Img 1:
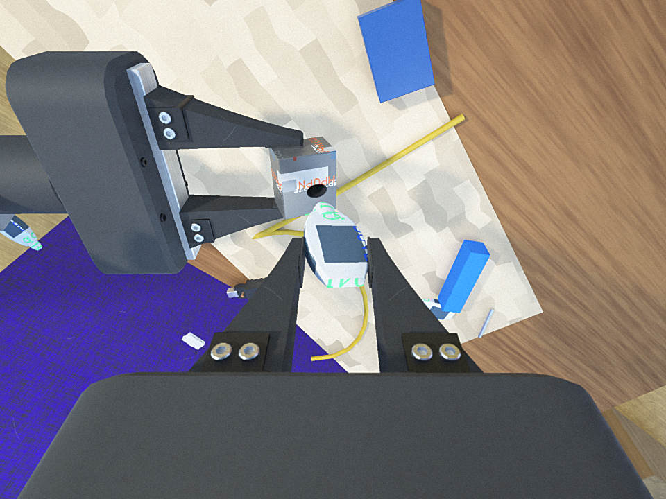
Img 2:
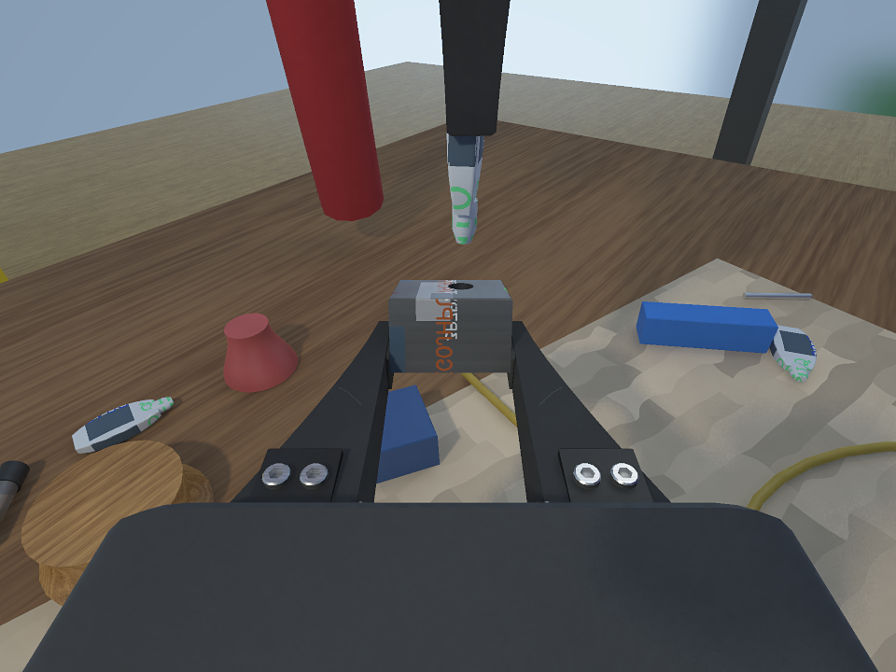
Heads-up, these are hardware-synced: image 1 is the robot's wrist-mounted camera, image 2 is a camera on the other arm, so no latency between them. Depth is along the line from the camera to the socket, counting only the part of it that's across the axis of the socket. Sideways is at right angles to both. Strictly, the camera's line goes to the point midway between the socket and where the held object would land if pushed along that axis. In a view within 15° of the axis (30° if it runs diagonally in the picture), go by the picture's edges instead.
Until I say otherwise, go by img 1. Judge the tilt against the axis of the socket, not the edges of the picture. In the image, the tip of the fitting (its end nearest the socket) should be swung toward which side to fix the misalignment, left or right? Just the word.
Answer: left
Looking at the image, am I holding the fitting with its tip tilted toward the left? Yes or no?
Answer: No
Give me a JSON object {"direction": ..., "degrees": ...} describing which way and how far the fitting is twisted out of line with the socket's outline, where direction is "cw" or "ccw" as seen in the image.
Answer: {"direction": "cw", "degrees": 7}
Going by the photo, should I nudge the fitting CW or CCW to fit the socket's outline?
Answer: Nudge it 7° CCW.
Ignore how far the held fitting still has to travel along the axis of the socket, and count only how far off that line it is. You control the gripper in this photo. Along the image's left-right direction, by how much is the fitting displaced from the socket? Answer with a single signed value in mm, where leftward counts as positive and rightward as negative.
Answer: +2.2 mm
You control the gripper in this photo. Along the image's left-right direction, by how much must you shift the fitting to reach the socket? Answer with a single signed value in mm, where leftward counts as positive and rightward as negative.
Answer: -2.2 mm
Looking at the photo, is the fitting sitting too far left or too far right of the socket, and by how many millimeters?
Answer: Too far left, 2.2 mm
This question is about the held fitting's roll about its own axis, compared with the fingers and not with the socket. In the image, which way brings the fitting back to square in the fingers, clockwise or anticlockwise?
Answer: anticlockwise
